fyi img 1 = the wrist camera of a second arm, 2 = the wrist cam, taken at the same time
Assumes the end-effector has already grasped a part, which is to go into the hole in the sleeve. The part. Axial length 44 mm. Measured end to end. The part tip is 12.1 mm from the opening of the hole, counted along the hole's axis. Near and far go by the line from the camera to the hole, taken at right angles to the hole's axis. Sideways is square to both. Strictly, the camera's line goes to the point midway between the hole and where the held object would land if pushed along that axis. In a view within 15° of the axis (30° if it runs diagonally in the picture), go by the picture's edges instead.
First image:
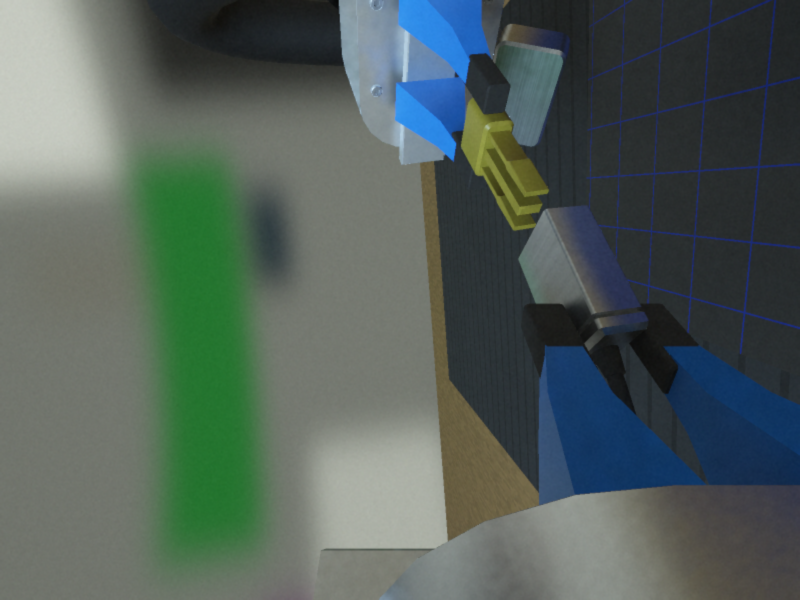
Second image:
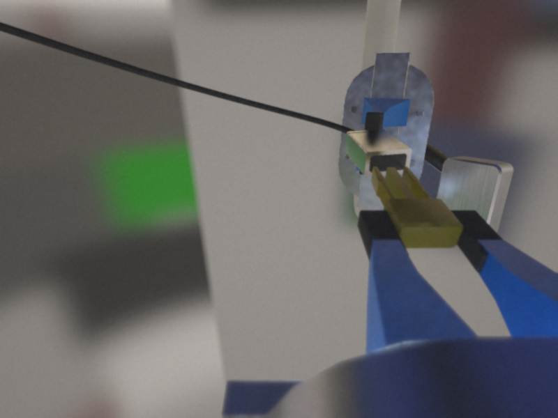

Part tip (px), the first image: [530, 210]
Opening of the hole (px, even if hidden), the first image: [551, 234]
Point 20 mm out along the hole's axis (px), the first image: [526, 179]
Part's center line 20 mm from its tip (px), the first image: [504, 167]
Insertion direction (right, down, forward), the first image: [0.20, 0.85, -0.50]
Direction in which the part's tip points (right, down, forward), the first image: [0.25, 0.78, -0.58]
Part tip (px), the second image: [389, 174]
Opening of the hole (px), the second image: [387, 162]
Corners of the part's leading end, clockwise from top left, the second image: [373, 166], [407, 166], [404, 181], [370, 181]
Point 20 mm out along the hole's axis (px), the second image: [406, 181]
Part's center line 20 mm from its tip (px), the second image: [403, 197]
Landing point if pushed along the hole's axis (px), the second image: [378, 163]
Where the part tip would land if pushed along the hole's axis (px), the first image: [545, 244]

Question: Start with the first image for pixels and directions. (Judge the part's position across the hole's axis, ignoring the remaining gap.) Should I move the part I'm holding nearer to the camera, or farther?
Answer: I should move it nearer.

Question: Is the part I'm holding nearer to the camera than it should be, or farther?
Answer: It's farther than it should be.

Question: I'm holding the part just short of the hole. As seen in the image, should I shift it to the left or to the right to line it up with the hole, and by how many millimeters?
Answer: To the right, 2 mm

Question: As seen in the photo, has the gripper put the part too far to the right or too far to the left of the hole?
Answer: It has put it too far to the left.

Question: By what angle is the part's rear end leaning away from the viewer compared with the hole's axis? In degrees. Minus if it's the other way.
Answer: 4

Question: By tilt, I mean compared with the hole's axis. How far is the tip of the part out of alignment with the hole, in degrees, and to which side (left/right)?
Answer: 5 degrees, right

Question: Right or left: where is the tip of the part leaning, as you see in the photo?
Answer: right

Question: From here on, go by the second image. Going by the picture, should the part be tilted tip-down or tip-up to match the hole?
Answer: tip-down

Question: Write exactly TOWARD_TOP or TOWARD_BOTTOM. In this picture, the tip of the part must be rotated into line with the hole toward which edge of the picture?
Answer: TOWARD_BOTTOM
